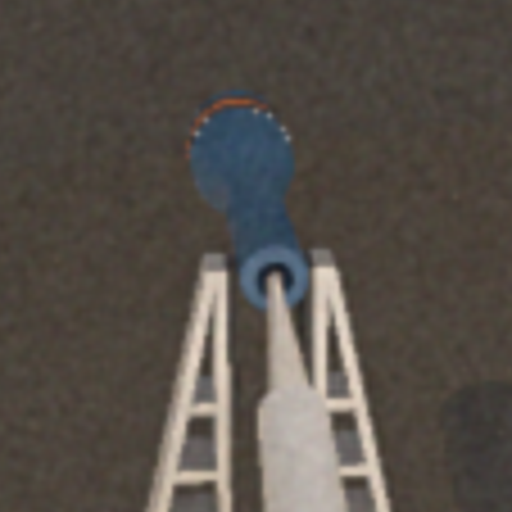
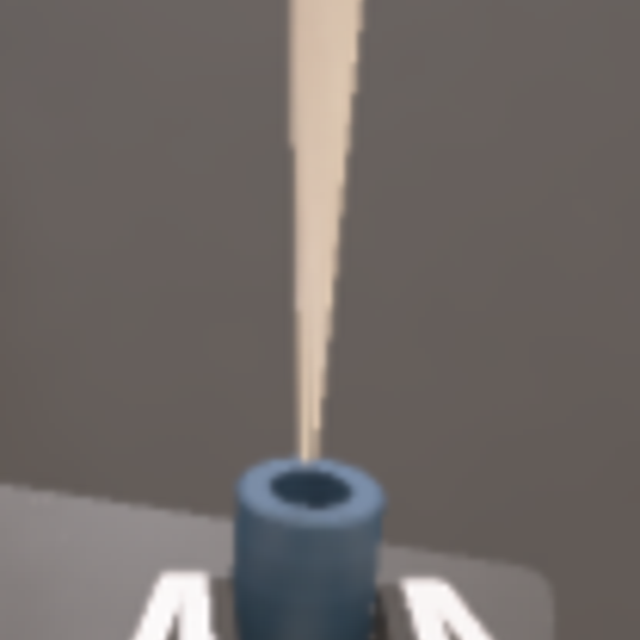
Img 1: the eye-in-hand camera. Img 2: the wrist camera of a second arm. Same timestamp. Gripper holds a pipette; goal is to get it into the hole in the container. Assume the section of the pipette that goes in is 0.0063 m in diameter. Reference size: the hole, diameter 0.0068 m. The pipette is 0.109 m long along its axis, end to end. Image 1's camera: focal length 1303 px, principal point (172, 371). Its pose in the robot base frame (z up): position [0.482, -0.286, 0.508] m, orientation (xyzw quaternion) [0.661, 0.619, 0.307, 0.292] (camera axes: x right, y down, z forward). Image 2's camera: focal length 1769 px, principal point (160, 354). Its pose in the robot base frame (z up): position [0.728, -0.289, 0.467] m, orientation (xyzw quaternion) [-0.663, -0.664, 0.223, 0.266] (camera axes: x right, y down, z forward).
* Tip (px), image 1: (274, 276)
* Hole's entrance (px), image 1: (275, 280)
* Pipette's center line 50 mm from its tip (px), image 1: (292, 412)
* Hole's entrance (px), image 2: (310, 488)
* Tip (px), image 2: (307, 458)
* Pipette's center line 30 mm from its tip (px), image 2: (322, 91)
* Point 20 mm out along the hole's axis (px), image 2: (330, 249)
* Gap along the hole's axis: 2.0 mm
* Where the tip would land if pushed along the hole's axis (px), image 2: (305, 480)
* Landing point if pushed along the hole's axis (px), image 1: (273, 273)
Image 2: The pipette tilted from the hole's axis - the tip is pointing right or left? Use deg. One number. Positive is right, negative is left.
2
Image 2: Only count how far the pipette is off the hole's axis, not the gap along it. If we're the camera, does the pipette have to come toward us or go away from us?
toward us
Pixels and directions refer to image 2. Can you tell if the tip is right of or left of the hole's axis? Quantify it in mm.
Left, 0.5 mm
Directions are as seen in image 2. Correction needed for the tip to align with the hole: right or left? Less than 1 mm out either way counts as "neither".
neither
